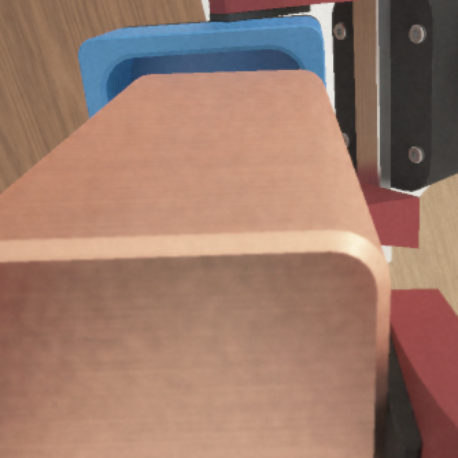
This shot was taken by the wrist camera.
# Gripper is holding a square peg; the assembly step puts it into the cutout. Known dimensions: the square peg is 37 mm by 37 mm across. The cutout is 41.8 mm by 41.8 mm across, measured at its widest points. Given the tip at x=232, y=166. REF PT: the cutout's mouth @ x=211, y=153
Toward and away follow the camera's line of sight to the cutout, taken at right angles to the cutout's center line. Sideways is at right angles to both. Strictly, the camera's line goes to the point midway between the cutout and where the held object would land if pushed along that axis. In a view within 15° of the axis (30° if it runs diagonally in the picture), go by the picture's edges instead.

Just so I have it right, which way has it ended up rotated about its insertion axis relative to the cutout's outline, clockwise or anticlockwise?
Clockwise
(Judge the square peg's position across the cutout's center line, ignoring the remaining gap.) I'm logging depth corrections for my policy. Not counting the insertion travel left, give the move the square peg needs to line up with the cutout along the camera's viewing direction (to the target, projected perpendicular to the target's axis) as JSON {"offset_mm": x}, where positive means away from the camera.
{"offset_mm": 4}
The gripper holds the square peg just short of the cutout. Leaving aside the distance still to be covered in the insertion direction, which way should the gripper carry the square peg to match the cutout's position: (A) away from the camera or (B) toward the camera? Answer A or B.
A
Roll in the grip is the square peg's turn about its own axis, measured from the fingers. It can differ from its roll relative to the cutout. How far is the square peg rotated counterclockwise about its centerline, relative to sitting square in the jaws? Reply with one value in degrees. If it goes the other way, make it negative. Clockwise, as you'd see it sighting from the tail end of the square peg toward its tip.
+1.9
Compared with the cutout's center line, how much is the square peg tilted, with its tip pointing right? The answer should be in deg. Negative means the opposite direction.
-2.4
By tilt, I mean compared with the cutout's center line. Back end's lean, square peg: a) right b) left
a
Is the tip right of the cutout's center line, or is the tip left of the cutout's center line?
right
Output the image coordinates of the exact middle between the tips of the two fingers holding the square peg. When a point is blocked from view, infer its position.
x=200, y=316
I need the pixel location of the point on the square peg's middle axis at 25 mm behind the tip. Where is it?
x=221, y=213
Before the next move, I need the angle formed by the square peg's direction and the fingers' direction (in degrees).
0.0
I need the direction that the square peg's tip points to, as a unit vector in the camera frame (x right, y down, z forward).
[-0.01, -0.38, 0.92]
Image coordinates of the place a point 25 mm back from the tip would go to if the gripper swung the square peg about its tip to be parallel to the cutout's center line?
x=215, y=212
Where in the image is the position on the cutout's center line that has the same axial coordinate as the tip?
x=202, y=171
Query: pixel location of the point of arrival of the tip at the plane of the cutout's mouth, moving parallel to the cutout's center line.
x=239, y=148
